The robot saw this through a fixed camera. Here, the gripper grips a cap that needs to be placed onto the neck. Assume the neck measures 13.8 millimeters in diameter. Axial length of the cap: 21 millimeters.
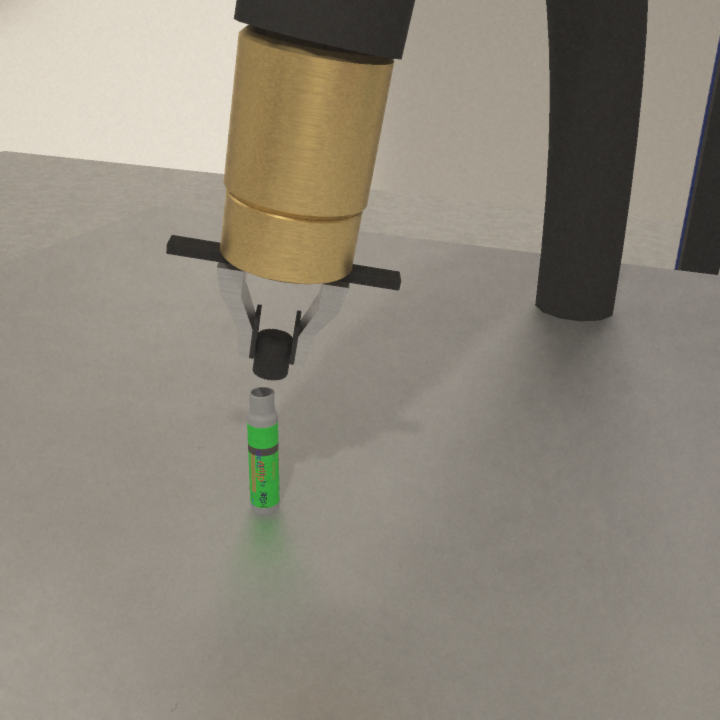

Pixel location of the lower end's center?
(270,371)
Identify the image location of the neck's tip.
(261,392)
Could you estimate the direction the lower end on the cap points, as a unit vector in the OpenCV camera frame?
[-0.18, 0.87, 0.46]
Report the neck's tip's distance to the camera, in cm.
43.5 cm
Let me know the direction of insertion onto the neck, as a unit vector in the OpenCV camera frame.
[-0.02, 0.91, 0.41]
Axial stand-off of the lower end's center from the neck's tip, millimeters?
12.1 mm
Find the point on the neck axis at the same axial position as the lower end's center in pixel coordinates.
(261,372)
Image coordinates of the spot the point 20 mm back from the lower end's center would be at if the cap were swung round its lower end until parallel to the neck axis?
(269,337)
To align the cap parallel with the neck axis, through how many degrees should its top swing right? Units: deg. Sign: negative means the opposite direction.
-8
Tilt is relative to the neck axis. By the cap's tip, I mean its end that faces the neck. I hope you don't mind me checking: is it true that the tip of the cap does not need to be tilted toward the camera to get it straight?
No
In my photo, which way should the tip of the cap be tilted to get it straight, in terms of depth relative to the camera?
Toward the camera
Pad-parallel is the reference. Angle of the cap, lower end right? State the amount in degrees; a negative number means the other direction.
0
